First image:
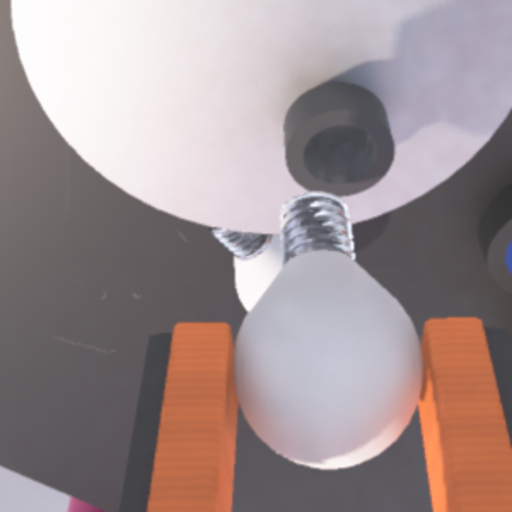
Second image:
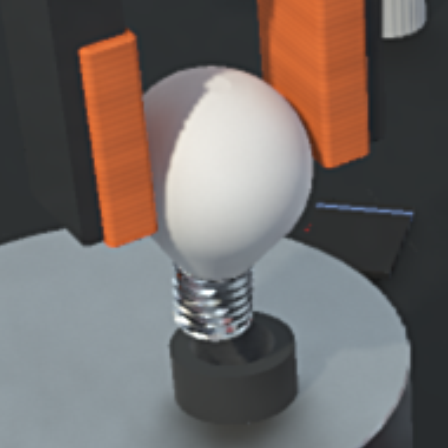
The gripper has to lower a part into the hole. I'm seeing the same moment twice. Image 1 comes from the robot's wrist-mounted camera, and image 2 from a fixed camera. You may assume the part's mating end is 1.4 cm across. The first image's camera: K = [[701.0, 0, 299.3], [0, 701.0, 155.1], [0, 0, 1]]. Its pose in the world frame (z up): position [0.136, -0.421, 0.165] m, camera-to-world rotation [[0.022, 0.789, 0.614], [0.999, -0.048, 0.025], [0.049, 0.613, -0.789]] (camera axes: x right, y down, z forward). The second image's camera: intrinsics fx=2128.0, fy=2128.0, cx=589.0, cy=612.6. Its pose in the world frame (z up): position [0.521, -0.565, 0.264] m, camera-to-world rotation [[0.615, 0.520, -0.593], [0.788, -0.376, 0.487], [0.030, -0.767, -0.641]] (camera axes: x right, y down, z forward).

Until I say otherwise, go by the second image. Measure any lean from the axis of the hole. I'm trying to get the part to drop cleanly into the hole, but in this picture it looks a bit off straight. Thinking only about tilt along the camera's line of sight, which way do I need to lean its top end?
Away from the camera
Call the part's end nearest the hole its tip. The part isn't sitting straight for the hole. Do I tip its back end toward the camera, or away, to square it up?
Away
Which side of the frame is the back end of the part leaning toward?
Right
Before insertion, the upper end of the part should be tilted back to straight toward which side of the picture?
Left
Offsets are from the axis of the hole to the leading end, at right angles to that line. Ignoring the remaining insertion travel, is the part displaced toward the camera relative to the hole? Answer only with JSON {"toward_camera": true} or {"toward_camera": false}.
{"toward_camera": true}
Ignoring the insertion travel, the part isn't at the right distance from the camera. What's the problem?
It's too close to the camera.
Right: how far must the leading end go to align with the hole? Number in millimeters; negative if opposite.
3
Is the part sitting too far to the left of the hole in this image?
Yes
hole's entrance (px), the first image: (340, 155)
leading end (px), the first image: (313, 211)
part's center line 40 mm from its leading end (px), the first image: (331, 409)
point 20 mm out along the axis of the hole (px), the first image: (350, 222)
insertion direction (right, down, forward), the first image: [-0.05, -0.61, 0.79]
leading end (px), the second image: (212, 316)
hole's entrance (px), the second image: (232, 342)
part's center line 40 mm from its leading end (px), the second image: (216, 127)
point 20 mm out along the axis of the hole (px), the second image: (223, 246)
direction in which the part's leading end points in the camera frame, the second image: [-0.14, 0.67, 0.73]
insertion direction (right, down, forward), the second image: [-0.03, 0.77, 0.64]
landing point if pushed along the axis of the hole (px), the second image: (217, 367)
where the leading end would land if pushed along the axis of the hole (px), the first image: (310, 177)
